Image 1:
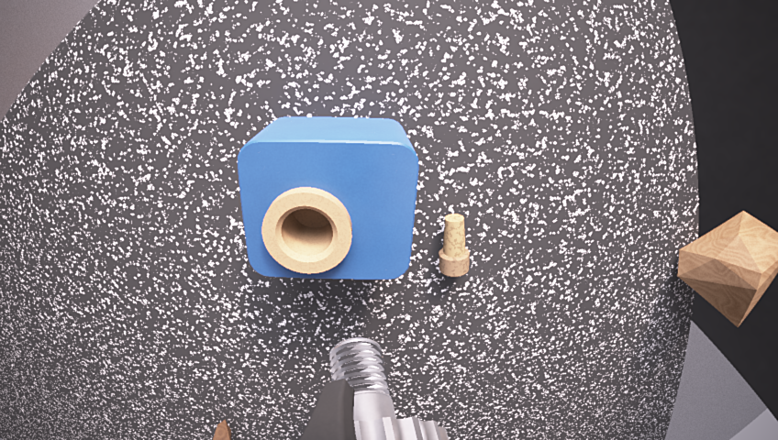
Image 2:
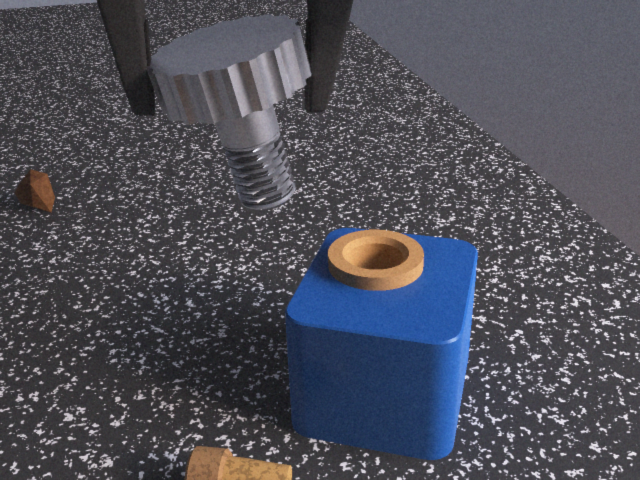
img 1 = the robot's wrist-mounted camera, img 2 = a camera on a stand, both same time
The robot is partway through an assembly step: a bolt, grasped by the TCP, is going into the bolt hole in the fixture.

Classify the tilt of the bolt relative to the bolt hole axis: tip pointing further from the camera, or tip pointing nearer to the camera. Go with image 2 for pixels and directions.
Further

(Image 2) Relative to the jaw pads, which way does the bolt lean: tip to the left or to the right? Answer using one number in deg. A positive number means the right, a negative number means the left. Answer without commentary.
+15

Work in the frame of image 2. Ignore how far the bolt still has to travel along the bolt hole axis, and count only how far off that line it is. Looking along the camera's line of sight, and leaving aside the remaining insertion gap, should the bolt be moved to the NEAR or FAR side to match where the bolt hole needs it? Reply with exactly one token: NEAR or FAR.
FAR

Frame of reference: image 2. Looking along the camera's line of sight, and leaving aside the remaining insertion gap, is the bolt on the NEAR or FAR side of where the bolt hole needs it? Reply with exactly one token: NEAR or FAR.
NEAR
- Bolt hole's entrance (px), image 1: [306, 235]
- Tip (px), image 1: [355, 352]
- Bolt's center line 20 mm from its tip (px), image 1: [362, 398]
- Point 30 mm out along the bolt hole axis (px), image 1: [294, 278]
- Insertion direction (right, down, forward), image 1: [-0.07, -0.43, 0.90]
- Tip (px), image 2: [268, 195]
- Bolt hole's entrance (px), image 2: [375, 252]
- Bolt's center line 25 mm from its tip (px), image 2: [248, 129]
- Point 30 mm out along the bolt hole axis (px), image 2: [376, 178]
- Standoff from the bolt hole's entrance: 29.2 mm
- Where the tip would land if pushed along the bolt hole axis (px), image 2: [273, 268]
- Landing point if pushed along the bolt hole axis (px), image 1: [355, 304]

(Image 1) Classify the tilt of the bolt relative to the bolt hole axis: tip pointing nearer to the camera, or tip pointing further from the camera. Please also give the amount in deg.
9 degrees nearer
